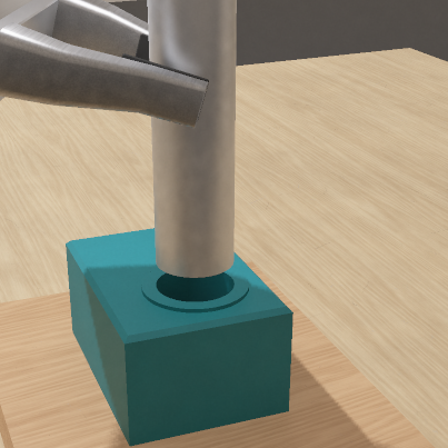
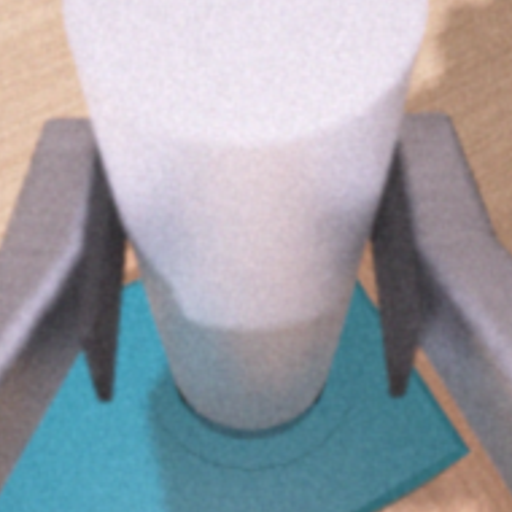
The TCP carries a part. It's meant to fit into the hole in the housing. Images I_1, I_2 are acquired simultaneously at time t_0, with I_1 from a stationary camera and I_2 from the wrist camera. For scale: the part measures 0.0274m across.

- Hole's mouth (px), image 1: [195, 283]
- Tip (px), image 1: [194, 260]
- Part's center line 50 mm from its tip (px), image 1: [193, 121]
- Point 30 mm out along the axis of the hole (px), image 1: [194, 205]
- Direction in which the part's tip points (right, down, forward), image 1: [0.01, 0.89, 0.46]
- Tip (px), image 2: [250, 351]
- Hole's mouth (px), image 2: [250, 365]
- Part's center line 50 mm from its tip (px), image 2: [248, 239]
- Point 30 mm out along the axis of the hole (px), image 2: [249, 314]
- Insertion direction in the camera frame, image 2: [0.00, 0.59, 0.81]
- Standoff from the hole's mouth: 9.2 mm
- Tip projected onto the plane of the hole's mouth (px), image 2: [250, 365]
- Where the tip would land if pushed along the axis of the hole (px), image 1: [195, 283]

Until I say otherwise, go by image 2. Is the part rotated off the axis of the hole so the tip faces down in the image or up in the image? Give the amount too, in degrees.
0°
